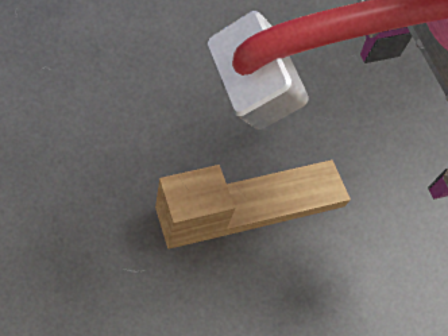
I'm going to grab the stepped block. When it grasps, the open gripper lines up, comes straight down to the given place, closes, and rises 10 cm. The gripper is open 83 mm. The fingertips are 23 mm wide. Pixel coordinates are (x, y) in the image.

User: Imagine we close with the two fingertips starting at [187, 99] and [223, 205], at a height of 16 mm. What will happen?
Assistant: A finger hits the stepped block on the way in.
